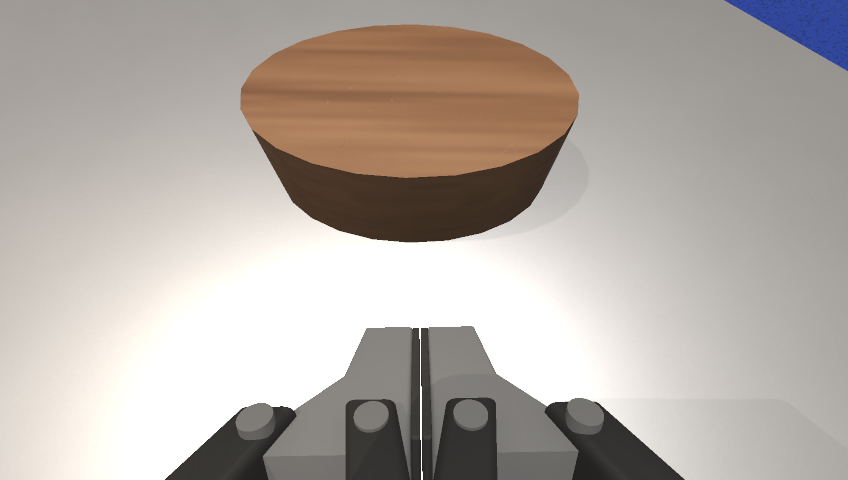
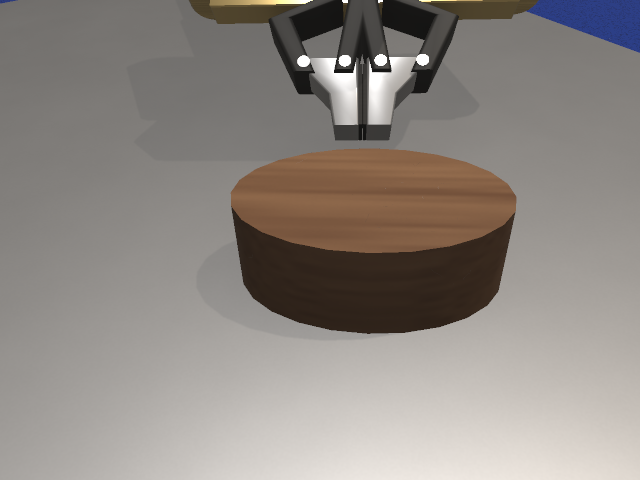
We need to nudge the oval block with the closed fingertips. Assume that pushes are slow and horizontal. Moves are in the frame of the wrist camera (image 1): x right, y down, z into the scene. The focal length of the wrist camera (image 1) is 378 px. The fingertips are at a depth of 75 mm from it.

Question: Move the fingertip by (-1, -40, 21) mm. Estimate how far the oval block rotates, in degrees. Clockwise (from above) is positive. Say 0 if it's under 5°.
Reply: 0

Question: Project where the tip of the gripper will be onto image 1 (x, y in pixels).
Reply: (416, 173)

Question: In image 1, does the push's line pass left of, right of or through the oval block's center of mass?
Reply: Through it

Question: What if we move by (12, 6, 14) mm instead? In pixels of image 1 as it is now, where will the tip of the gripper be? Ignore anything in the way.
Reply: (471, 365)

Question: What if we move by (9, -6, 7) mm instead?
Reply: (462, 321)
